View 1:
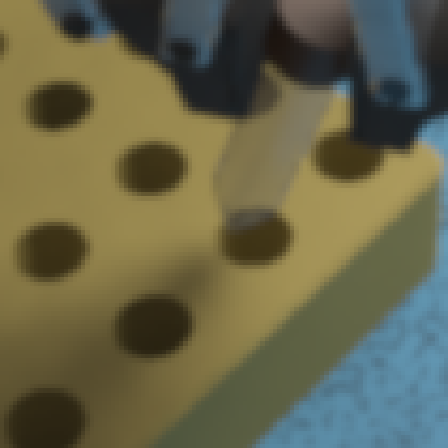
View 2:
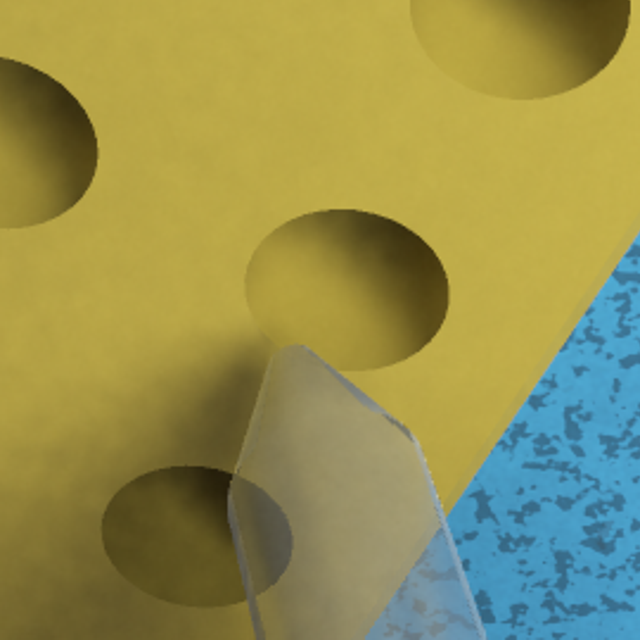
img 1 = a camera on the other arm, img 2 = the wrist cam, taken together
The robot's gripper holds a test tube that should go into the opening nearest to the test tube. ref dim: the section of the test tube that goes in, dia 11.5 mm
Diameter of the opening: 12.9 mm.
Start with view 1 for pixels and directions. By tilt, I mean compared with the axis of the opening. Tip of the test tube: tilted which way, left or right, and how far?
17° to the left
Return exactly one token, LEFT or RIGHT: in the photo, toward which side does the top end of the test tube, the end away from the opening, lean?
RIGHT
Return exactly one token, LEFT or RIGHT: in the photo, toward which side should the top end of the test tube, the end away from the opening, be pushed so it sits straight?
LEFT
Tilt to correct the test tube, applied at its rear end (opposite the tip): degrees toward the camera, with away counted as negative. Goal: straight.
-7°
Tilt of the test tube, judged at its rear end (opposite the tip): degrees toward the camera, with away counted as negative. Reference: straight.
7°
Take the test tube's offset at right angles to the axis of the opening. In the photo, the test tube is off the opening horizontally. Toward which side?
The left side
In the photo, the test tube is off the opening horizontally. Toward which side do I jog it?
The right side
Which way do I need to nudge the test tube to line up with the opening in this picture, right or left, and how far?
Right, 3.4 mm
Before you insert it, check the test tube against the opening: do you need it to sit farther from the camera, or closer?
Farther
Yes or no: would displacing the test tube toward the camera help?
No
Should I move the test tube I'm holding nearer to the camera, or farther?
I should move it farther.
